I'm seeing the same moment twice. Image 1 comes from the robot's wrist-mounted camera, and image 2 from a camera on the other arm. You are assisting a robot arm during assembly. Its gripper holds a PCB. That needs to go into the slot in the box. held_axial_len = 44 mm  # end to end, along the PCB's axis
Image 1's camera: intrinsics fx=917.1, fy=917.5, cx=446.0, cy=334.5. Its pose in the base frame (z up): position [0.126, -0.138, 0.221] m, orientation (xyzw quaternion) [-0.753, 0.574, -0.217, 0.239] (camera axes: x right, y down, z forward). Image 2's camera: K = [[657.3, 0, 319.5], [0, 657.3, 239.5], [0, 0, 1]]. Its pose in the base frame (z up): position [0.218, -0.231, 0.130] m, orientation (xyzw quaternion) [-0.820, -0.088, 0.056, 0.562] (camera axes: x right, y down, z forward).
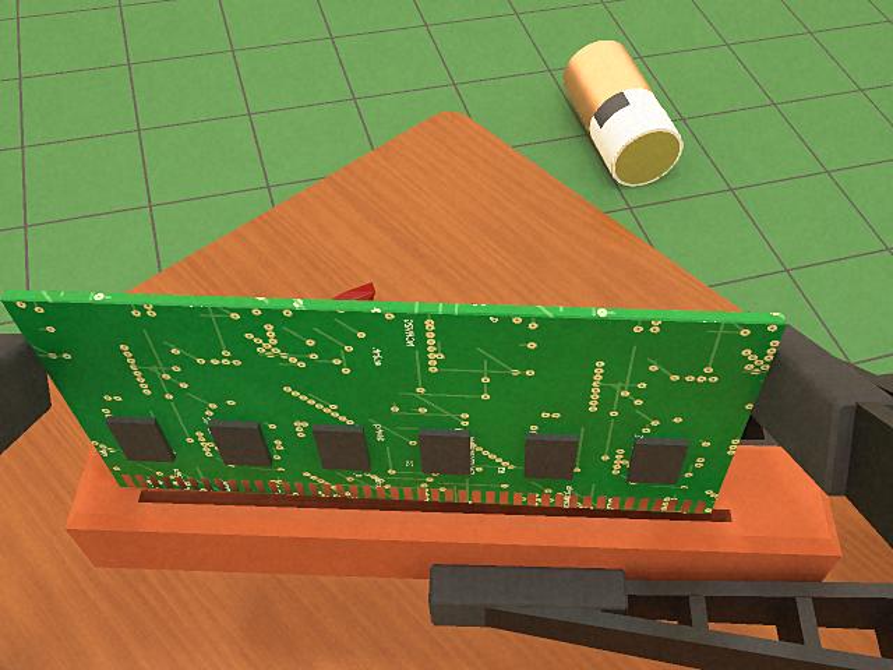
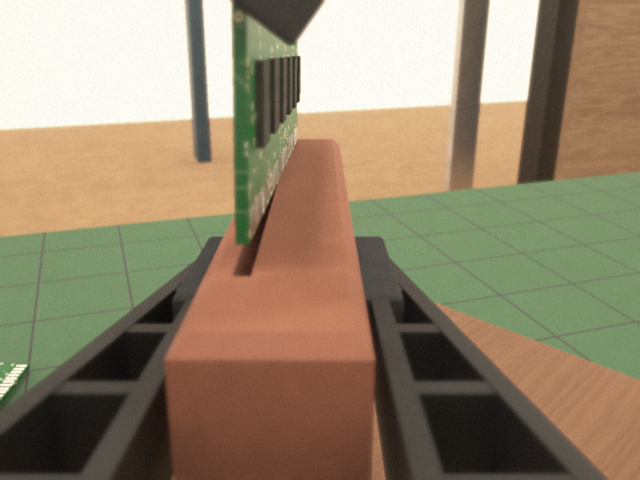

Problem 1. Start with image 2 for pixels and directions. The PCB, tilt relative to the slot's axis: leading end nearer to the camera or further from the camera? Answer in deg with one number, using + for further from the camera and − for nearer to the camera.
-1
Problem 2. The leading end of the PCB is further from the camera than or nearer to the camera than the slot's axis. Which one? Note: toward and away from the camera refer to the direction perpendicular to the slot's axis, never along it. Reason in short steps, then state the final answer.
Image 2: leading end at [277, 174], slot at [271, 185]
Image 1: leading end at [408, 495], slot at [431, 505]
Let g be the gap along the axis, d the offset away from image 2's camera, and s the offset to the right in image 2
s ≈ 1.2 mm
In image 2 it looks 1.9 mm out along the axis: 0.98 g + 0.22 d = 1.9
In image 1 it looks -3.3 mm across the axis (right is positive): -1.0 d + 0.03 s = -3.3
Solving: g = 1.2 mm, d = 3.3 mm
Final answer: further
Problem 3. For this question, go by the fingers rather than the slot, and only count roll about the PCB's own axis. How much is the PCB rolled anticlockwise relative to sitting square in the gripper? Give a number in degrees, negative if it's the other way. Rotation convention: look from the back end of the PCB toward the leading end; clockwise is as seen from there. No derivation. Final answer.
-6
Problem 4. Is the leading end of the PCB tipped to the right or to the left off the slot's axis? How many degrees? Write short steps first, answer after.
Leading end at [277, 174]
20 mm back along its center line: [277, 56]
If it were straight, that would be at [275, 56]
The difference has a component of 2.4 px to the right
At about 5.99 px/mm, that's 2.4 / 5.99 = 0.4 mm
Its back end leans asin(0.4 / 20) = 1° that way, so its leading end points to the left
Final answer: left, 1 deg
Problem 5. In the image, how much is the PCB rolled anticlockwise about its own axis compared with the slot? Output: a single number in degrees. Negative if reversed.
-2
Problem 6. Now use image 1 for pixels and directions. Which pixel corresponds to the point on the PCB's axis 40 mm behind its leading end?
[384, 326]
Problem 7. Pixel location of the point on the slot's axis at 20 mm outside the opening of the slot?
[427, 436]
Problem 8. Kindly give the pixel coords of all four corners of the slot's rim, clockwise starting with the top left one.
[152, 490], [718, 509], [720, 522], [149, 502]
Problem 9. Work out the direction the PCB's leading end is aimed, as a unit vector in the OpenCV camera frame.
[0.04, 0.62, 0.78]
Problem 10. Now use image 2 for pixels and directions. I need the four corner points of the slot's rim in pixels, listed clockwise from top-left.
[279, 145], [288, 145], [252, 270], [233, 270]
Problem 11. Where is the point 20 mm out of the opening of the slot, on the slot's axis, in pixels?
[268, 65]
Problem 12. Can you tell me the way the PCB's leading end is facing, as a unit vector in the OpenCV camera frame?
[-0.02, 0.96, 0.28]
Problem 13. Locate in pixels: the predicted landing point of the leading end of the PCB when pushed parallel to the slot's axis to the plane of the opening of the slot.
[277, 181]
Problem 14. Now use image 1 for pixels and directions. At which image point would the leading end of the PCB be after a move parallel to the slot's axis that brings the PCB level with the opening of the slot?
[409, 499]
